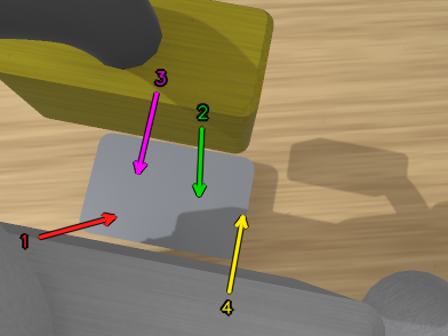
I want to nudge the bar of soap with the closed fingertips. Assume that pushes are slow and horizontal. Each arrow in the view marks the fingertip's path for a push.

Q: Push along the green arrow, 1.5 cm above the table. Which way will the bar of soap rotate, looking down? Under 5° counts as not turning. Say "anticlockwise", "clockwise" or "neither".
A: clockwise
